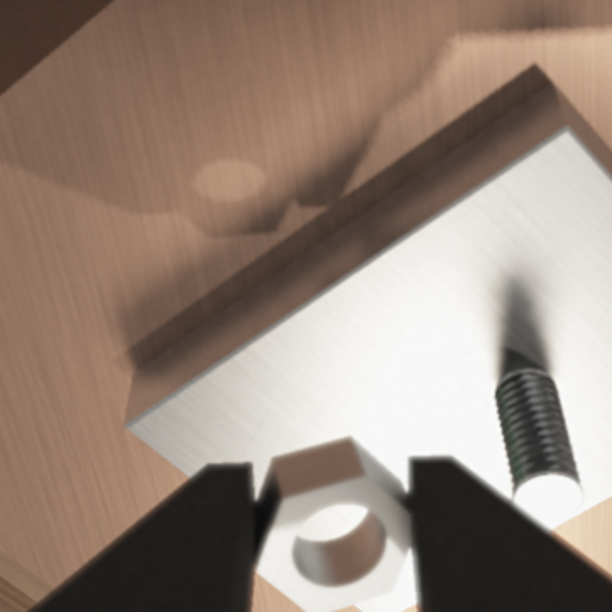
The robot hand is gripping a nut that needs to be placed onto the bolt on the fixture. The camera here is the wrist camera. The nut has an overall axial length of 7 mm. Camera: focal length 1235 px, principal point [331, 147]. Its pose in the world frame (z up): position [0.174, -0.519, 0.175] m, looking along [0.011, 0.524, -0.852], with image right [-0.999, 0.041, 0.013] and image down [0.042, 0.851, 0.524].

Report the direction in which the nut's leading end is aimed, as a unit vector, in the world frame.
[0.19, 0.20, -0.96]
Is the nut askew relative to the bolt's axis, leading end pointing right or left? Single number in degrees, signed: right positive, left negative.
-12.0
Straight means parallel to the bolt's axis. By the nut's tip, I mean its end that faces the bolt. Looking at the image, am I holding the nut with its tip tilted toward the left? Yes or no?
Yes
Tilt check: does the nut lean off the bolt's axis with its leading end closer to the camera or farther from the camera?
farther
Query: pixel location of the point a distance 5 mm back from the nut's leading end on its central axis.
[335, 534]
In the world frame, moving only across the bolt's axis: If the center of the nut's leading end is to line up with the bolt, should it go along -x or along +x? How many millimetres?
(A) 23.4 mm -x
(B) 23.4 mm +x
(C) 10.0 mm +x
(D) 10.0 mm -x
A
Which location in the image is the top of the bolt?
[548, 500]
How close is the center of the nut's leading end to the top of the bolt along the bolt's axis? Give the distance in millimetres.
12.5 mm
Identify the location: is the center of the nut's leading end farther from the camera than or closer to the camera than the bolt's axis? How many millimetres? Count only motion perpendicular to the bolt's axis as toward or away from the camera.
closer, 16.9 mm
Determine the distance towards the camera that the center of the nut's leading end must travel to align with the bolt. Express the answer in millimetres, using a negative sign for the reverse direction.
-16.9
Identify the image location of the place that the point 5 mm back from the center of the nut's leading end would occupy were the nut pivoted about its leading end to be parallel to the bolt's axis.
[325, 544]
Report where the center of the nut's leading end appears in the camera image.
[324, 501]
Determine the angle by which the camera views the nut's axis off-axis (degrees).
36.9 degrees
